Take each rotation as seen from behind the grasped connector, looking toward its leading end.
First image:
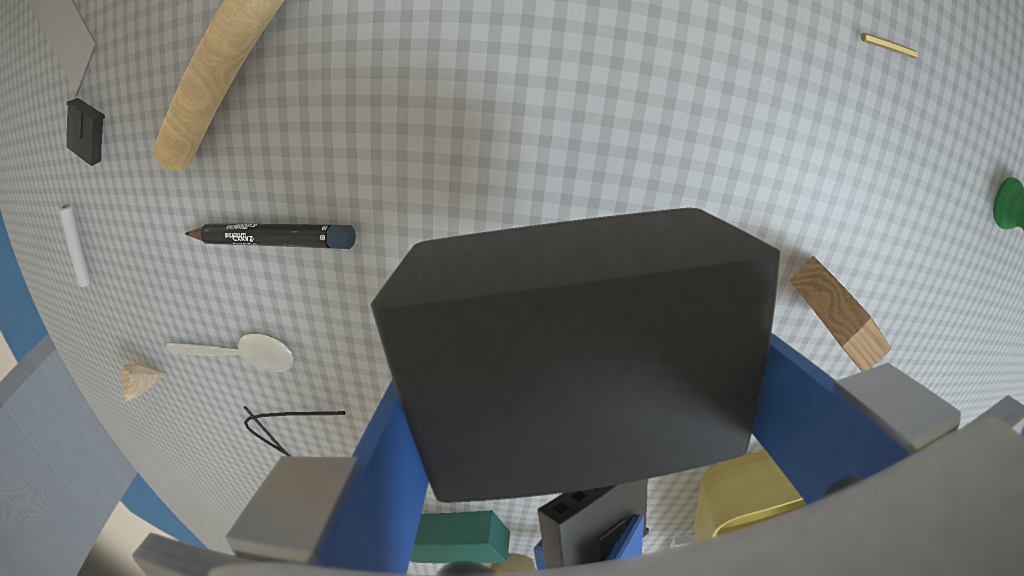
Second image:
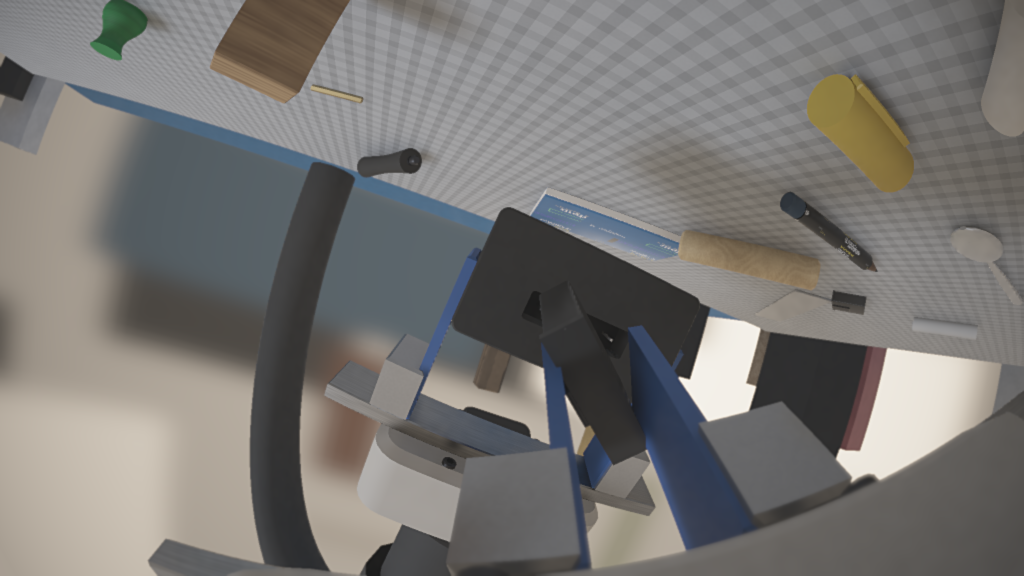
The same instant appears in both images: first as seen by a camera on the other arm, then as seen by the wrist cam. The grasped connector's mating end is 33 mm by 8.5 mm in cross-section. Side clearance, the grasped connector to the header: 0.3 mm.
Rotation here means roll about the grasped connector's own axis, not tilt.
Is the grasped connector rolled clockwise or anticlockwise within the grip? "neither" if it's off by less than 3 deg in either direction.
Anticlockwise
